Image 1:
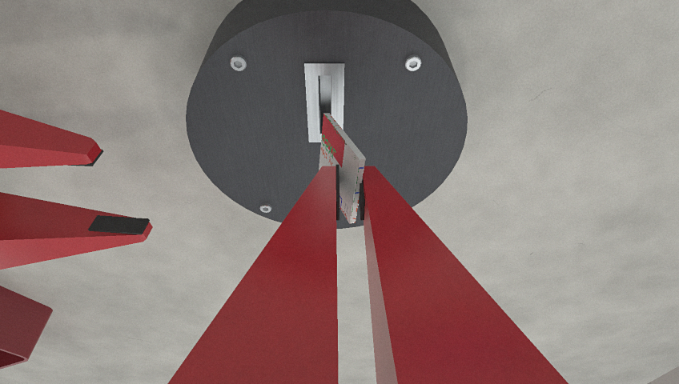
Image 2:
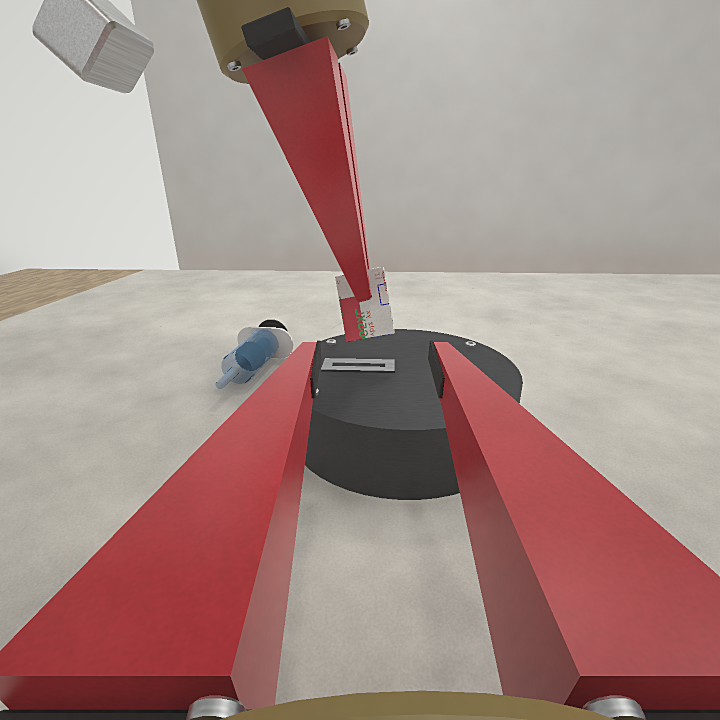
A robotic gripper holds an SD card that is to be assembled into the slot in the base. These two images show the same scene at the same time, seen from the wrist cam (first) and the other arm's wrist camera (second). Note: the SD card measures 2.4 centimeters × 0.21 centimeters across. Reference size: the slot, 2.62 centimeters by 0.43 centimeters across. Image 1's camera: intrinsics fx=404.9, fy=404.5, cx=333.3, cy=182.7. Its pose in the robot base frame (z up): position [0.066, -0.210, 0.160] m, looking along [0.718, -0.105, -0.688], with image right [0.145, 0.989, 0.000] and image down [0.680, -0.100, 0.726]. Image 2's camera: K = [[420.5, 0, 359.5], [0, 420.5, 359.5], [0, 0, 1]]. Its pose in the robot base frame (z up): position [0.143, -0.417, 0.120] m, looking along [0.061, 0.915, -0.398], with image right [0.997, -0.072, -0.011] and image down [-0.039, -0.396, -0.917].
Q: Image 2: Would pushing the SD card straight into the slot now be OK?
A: No. Tilt the SD card's back end 9° right and 21° to the near side, pivoting on its leading end. Turn it 8° counterclockwise, as seen from its back end. Shift the SD card 5.9 mm left and 0.9 mm to the far side. Then slide it straight in.

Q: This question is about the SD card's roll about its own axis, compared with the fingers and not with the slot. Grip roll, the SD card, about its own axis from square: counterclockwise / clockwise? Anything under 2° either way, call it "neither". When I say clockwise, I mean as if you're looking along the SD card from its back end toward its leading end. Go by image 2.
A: Clockwise
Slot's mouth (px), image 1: [325, 106]
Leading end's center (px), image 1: [323, 143]
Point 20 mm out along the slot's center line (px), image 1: [324, 141]
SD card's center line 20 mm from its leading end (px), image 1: [343, 172]
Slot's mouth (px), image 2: [358, 364]
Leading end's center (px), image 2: [370, 337]
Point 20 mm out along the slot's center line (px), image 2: [358, 326]
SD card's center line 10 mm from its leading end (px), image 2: [366, 317]
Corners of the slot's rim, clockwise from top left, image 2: [333, 362], [385, 363], [384, 366], [331, 365]
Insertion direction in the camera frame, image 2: [0.01, 0.92, 0.40]
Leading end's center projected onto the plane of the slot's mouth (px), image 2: [370, 364]
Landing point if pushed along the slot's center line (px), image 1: [324, 119]

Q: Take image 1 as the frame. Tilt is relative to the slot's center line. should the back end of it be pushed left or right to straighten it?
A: left

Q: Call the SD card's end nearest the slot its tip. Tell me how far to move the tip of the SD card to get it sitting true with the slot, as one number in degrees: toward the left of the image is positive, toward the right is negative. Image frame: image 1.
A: -19°
